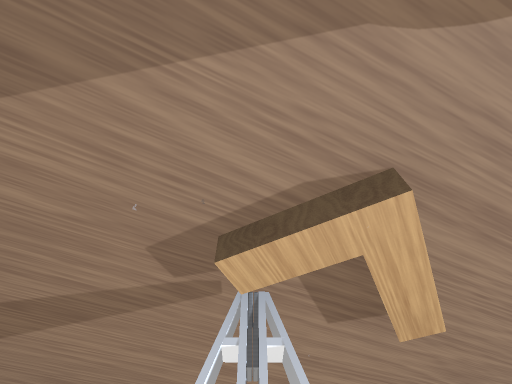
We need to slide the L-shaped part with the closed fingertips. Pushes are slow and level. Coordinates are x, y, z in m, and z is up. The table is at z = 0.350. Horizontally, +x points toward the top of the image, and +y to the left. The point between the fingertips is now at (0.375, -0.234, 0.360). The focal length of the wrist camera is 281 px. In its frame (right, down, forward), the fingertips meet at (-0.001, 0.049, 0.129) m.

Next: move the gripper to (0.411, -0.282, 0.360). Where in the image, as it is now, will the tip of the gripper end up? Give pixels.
(374, 242)

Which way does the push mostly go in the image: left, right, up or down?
right

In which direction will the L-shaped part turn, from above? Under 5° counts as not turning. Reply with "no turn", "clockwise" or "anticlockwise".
clockwise

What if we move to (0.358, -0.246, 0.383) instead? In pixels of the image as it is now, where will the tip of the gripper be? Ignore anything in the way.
(280, 368)

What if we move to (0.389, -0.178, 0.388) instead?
(92, 344)

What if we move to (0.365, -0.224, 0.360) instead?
(231, 311)

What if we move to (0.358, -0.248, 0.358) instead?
(280, 316)

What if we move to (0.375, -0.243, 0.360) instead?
(272, 298)
